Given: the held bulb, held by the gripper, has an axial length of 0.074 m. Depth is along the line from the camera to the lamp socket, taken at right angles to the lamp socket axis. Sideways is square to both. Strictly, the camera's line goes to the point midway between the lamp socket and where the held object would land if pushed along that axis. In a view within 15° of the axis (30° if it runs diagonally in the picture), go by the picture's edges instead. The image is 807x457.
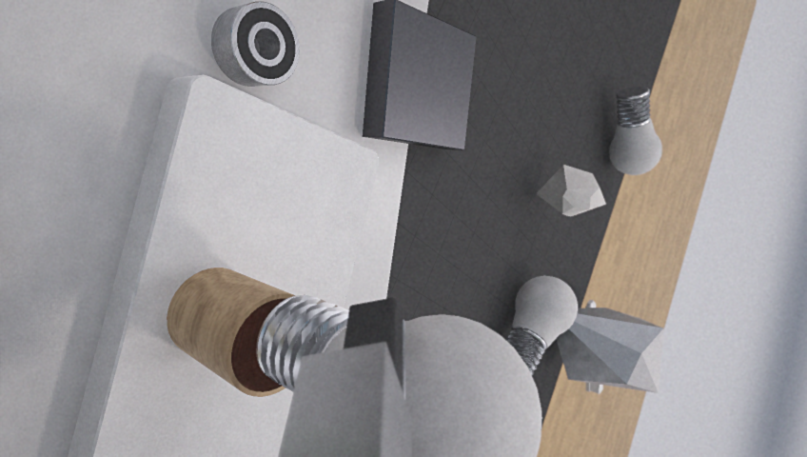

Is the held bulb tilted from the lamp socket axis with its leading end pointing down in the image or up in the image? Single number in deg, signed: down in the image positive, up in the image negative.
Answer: 0
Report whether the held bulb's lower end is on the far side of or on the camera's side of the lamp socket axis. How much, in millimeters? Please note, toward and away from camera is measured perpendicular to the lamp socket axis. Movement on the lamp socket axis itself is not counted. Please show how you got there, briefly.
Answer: Leading end at (292, 336), lamp socket at (275, 345)
Gap along the axis ≈ 2.7 mm
Pushed straight in, it lands at (287, 333)
Its miss has a component of 5.0 px away from the camera
Scale that way ≈ 2.68 px/mm
Offset = 5.0 / 2.68 = 1.9 mm
=> far side, 1.9 mm
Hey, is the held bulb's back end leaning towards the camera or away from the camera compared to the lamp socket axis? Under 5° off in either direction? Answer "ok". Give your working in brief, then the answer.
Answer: Leading end at (292, 336)
50 mm back along its center line: (430, 406)
If it were straight, that would be at (427, 403)
The difference has a component of 4.7 px away from the camera
At about 2.47 px/mm, that's 4.7 / 2.47 = 1.9 mm
Its back end leans asin(1.9 / 50) = 2° that way, so its leading end points towards the camera
=> ok
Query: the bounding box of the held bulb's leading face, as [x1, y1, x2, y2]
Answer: [257, 296, 324, 376]
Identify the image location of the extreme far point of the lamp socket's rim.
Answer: (306, 360)
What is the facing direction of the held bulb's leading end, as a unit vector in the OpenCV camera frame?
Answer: [-0.75, -0.17, 0.63]
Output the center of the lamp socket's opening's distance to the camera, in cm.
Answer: 15.1 cm
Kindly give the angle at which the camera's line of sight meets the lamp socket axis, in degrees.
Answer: 40°
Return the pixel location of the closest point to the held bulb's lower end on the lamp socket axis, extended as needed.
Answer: (280, 348)
